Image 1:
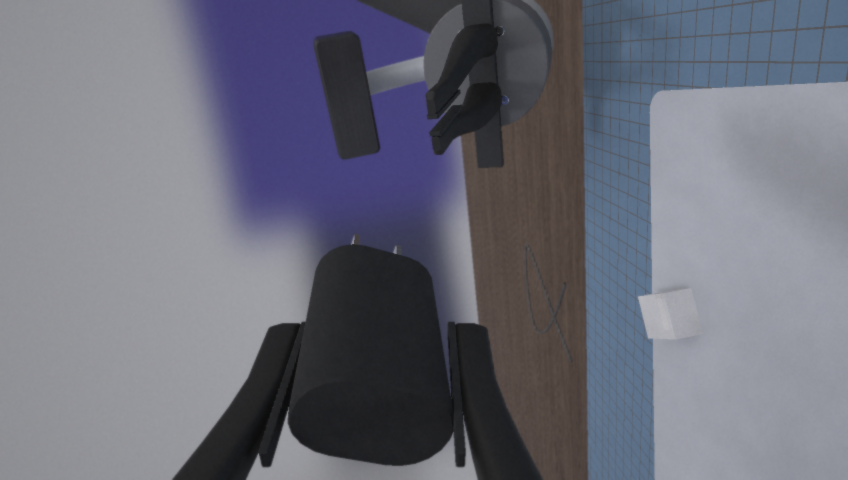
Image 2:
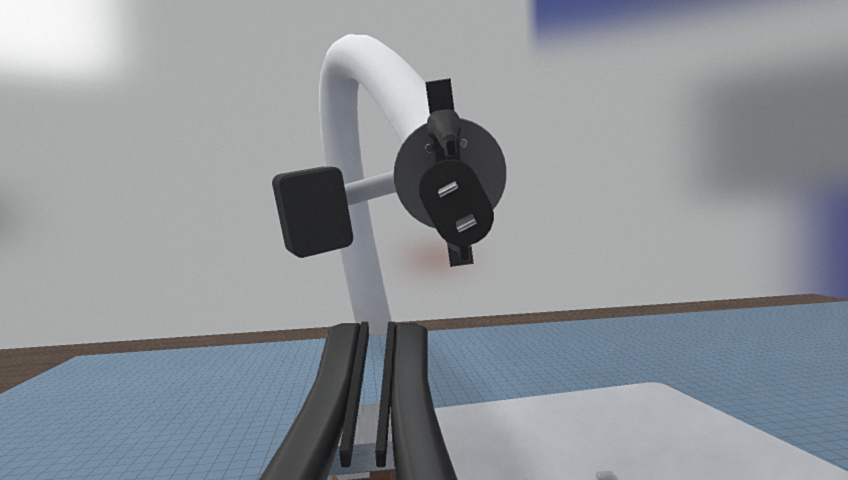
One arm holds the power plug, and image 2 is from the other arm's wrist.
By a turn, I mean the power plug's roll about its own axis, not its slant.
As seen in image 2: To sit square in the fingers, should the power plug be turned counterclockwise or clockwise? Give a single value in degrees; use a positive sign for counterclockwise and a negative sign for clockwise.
-20
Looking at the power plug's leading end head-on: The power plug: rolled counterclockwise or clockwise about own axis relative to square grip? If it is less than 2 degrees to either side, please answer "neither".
counterclockwise
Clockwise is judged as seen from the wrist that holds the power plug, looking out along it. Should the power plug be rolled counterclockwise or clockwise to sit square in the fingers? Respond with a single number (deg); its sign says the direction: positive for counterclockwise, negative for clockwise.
20
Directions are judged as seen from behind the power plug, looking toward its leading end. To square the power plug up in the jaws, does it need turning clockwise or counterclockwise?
counterclockwise
